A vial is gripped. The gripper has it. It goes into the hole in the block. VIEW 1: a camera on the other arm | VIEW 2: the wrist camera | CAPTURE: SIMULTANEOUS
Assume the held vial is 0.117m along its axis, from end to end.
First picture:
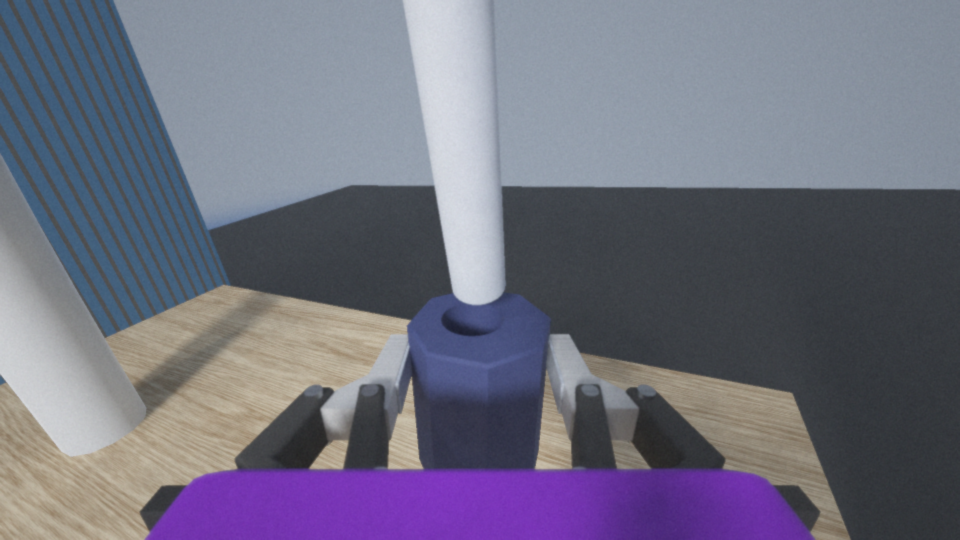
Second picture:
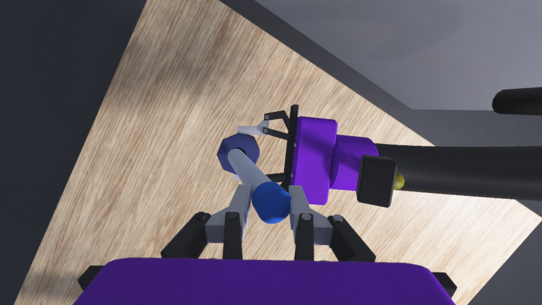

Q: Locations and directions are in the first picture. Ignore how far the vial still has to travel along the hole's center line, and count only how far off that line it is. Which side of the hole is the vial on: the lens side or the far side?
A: the far side
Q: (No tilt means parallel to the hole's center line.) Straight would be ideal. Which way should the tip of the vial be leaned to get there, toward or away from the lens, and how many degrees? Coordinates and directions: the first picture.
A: Toward the lens, 17°
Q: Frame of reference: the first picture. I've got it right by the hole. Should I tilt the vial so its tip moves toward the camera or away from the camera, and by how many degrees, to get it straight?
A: Tip toward the camera, 17°
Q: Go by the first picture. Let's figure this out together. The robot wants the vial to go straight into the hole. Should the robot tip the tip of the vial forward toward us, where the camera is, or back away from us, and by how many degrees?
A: Forward toward us, 17 degrees.
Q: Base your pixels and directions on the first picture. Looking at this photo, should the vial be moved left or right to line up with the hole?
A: It should be moved left.
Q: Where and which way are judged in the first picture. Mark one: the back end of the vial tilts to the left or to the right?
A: left
